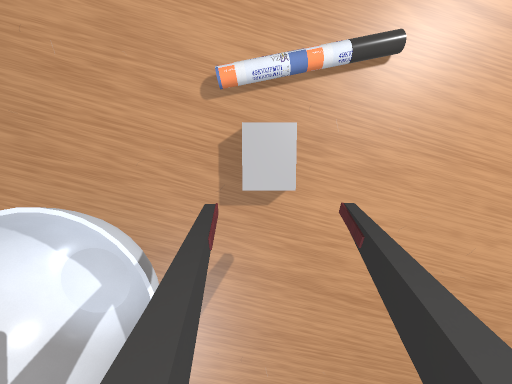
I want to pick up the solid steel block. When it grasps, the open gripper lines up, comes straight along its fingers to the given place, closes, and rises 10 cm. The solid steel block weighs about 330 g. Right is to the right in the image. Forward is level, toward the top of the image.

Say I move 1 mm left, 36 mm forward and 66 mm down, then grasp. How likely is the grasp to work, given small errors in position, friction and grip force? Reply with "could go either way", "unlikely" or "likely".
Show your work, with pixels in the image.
Open fingertips: (227, 147) and (307, 147)
Their height above the table: 8 mm
Way in: clear.
The fingers overlap it by 17 mm from their tips.
Width at the pads: 39 mm
Once gripped, the pads press on it head-on.
Weight: about 330 g
Center of mass: (268, 157)
The pads can hold that.
Answer: likely
